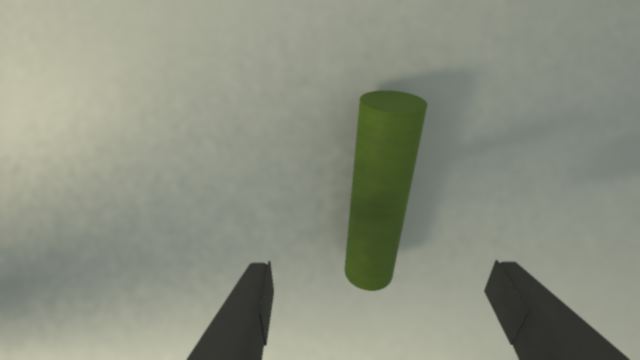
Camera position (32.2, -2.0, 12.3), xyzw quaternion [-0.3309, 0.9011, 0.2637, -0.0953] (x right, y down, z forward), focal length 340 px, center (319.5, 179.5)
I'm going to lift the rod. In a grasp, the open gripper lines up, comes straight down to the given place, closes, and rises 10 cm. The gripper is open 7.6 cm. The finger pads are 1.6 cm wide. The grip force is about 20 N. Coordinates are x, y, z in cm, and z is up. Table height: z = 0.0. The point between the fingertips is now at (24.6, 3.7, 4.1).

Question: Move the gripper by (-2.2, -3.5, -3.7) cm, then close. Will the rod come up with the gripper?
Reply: No
